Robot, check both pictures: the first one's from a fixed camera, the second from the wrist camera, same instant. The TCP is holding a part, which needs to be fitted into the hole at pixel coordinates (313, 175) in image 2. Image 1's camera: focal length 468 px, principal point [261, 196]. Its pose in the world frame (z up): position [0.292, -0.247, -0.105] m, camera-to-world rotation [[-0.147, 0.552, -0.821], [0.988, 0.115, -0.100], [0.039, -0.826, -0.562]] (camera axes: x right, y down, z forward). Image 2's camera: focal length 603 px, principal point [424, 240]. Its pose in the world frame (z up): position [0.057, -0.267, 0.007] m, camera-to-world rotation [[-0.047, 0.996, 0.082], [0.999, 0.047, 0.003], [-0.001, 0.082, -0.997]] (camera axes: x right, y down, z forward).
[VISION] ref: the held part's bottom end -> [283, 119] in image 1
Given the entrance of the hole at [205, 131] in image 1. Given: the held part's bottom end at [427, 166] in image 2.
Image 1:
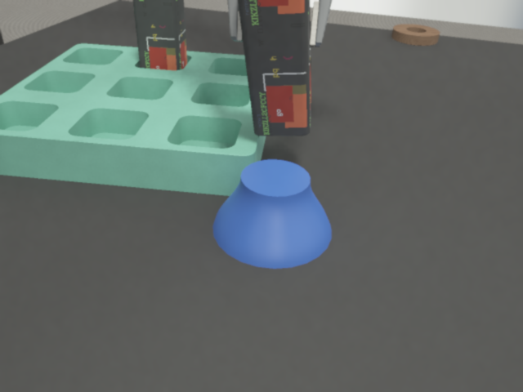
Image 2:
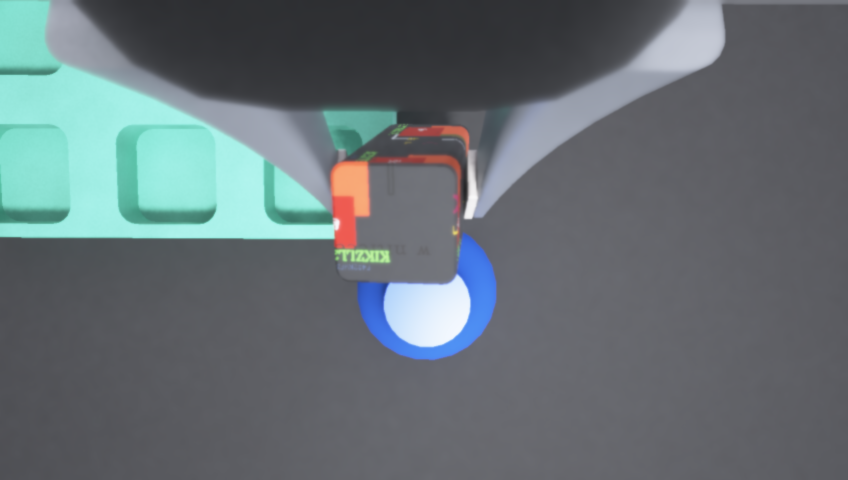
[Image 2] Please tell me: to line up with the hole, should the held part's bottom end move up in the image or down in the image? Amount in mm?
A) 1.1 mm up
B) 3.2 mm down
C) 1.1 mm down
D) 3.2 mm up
B
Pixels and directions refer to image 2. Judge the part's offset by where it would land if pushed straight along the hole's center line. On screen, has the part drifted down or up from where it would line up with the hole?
Up
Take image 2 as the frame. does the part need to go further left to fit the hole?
yes
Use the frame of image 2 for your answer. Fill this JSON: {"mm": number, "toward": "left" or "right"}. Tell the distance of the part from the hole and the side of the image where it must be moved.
{"mm": 44.1, "toward": "left"}
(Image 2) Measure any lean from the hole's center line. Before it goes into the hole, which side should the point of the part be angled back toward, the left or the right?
It should be angled back toward the left.
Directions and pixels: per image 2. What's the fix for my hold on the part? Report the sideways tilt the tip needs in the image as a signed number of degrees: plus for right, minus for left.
-6°
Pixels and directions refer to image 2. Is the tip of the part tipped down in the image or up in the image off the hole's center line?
up
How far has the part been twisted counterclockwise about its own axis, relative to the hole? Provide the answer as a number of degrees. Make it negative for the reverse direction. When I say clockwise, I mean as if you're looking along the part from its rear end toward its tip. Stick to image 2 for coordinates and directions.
0
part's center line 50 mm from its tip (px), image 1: [277, 36]
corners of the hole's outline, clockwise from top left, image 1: [181, 114], [243, 119], [233, 149], [163, 143]
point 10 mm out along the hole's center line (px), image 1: [205, 115]
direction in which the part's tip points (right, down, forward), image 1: [0.09, 0.69, 0.72]
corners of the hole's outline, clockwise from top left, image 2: [262, 125], [362, 125], [363, 225], [264, 224]
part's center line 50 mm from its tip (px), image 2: [410, 197]
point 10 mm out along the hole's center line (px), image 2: [308, 174]
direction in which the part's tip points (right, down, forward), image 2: [0.11, -0.30, 0.95]
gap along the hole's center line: 9.6 mm
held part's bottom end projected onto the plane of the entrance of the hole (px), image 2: [427, 167]
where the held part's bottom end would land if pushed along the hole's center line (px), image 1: [282, 134]
